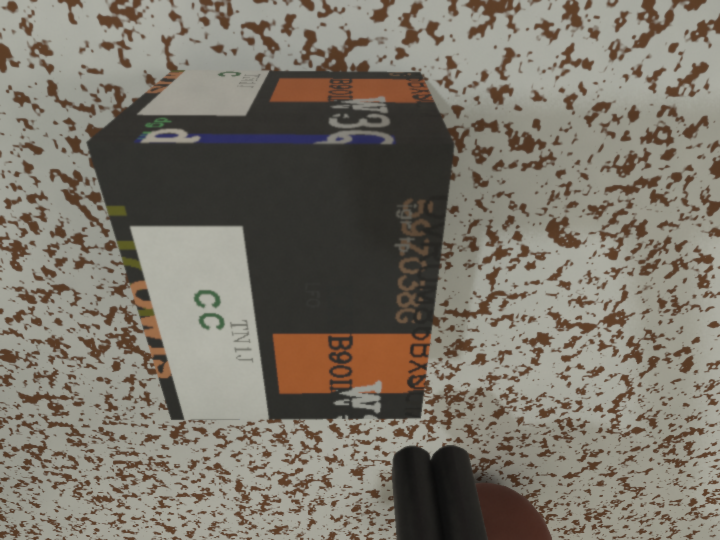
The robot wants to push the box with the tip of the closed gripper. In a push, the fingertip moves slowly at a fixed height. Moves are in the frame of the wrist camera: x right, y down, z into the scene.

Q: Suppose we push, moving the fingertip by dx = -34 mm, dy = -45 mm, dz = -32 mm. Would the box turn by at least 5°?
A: No
